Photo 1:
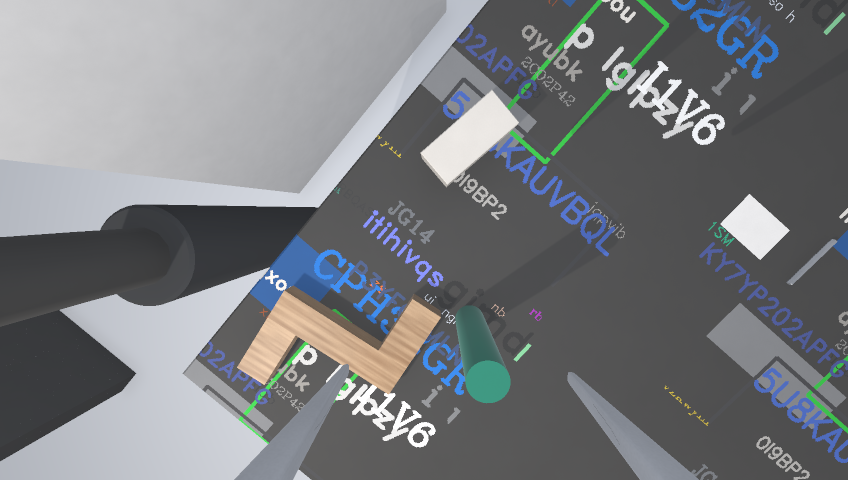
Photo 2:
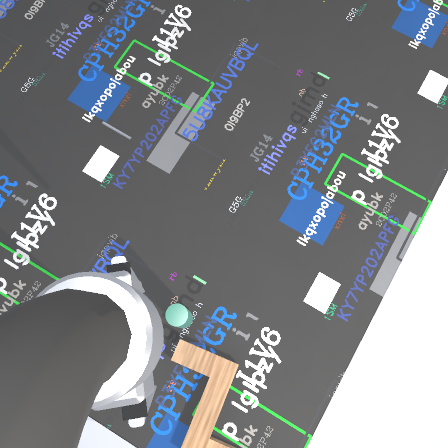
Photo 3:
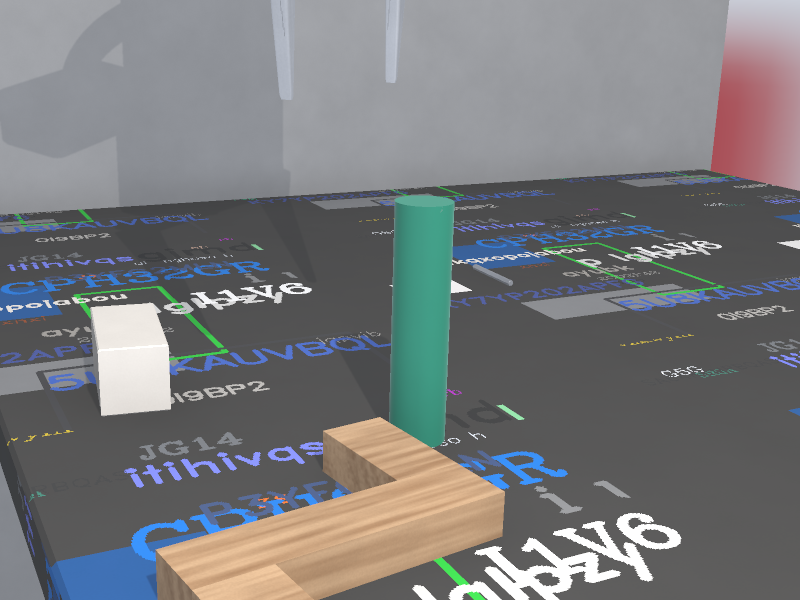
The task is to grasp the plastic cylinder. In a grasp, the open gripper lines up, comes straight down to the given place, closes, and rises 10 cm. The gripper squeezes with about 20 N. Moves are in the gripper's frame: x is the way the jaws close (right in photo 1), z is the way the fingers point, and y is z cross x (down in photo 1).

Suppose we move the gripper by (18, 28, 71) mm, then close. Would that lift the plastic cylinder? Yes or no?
Yes
